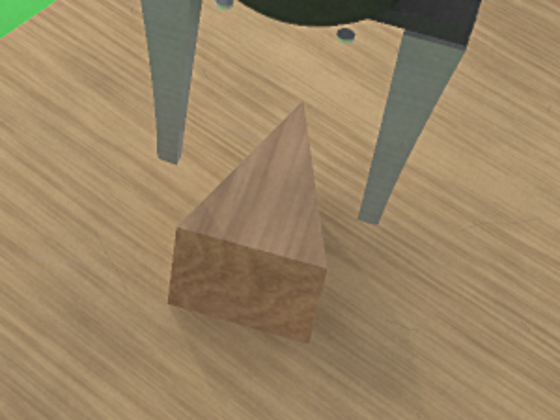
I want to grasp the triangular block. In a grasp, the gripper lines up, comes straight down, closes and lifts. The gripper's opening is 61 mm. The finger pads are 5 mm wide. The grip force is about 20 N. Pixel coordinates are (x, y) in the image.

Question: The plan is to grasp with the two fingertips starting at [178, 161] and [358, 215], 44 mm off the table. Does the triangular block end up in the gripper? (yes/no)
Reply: no
